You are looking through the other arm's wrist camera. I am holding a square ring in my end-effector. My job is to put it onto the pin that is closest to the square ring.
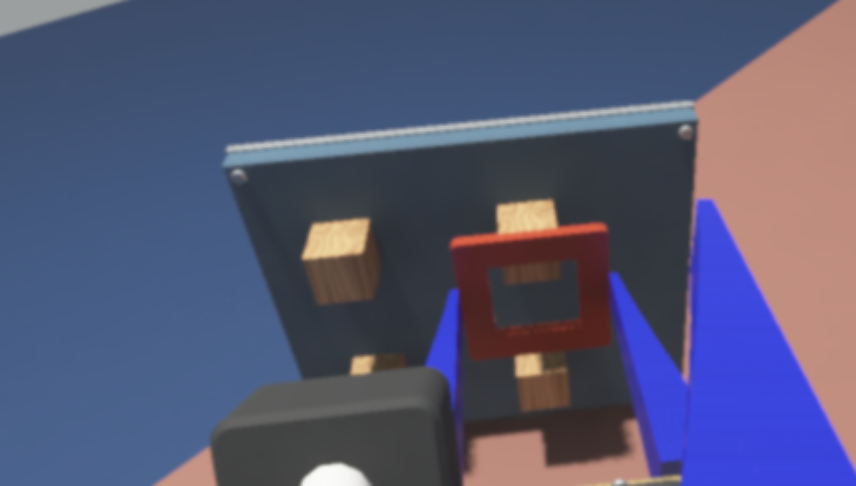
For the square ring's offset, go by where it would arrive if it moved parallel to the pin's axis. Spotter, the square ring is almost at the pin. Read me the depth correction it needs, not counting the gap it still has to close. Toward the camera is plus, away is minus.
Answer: -3 mm
